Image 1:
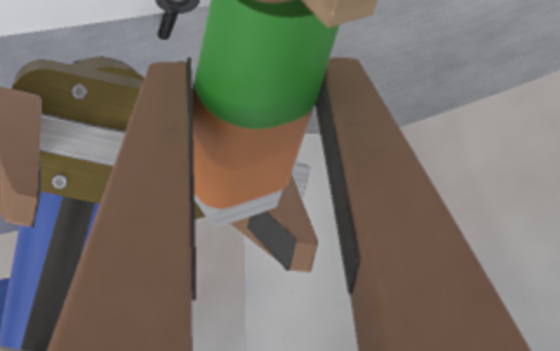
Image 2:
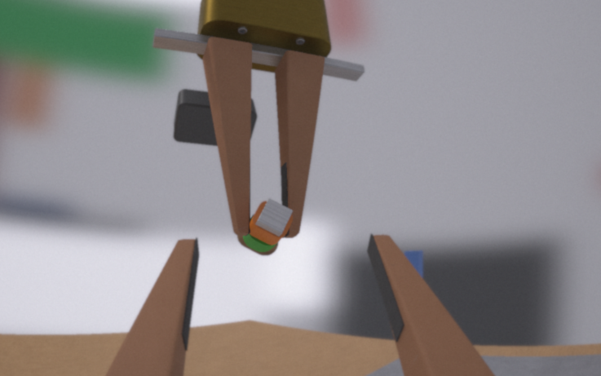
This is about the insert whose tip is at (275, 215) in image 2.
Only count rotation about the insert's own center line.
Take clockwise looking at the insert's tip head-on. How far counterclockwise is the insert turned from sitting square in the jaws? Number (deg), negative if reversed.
-26.6
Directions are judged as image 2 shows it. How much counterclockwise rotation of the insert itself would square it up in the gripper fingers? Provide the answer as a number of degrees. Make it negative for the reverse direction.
+26.6
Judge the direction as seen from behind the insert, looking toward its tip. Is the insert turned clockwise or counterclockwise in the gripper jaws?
counterclockwise
